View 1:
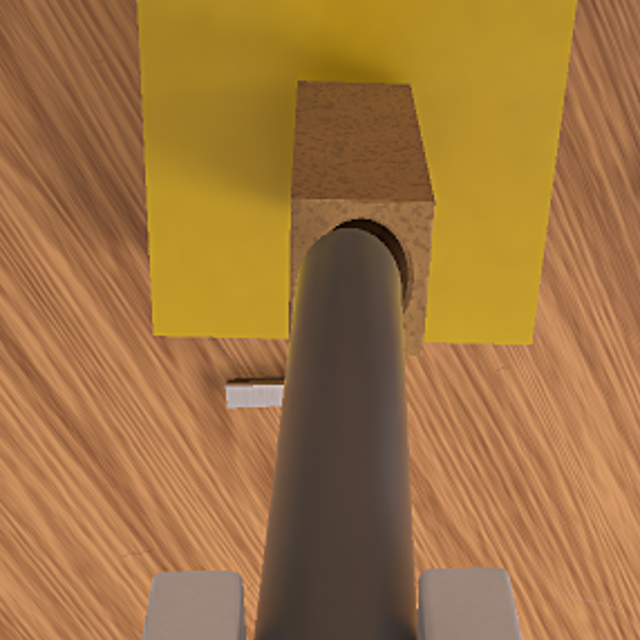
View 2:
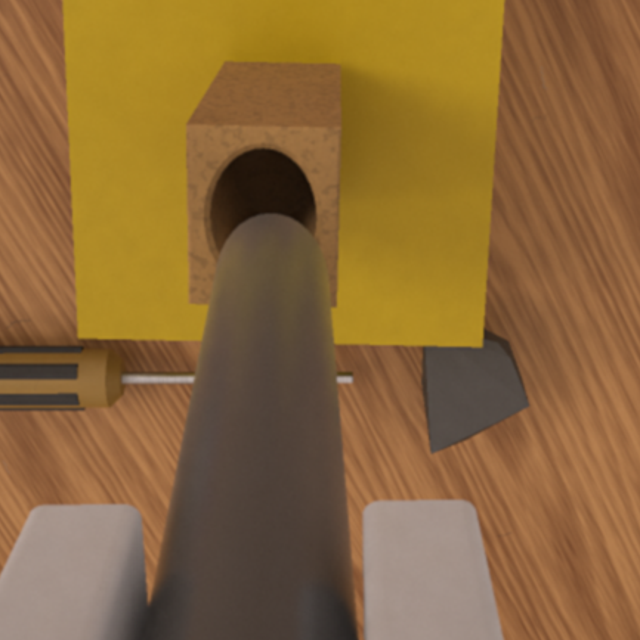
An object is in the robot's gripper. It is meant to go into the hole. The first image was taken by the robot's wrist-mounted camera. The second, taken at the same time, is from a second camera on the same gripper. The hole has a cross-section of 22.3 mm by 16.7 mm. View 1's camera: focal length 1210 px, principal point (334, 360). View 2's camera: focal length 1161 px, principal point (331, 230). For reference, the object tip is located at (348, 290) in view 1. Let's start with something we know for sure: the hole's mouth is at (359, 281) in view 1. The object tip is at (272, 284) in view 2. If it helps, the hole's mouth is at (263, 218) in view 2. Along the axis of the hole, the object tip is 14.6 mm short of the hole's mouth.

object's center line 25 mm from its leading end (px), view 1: (345, 371)
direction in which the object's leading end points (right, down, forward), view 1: [0.03, -0.50, 0.87]
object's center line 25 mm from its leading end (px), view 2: (268, 352)
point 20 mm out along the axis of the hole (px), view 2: (254, 259)
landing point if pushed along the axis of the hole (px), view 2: (277, 253)
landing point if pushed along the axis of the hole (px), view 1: (347, 250)
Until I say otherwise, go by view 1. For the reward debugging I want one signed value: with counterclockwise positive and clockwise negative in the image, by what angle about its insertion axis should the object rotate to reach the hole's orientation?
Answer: -2°
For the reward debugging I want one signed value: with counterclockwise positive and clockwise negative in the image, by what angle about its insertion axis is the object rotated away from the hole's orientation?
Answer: 2°
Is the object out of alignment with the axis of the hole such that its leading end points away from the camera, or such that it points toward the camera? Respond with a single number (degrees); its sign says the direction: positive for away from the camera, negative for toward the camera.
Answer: 0
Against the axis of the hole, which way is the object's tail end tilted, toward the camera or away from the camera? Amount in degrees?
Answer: 0°
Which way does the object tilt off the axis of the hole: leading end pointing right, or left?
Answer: right
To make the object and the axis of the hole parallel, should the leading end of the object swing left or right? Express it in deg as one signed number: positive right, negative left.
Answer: -2
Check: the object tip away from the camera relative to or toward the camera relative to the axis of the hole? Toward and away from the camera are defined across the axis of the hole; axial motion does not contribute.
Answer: toward
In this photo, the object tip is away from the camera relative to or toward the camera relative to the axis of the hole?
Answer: toward
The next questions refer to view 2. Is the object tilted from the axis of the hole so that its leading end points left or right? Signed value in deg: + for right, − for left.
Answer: -2
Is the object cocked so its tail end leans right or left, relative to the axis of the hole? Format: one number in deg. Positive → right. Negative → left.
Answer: 2
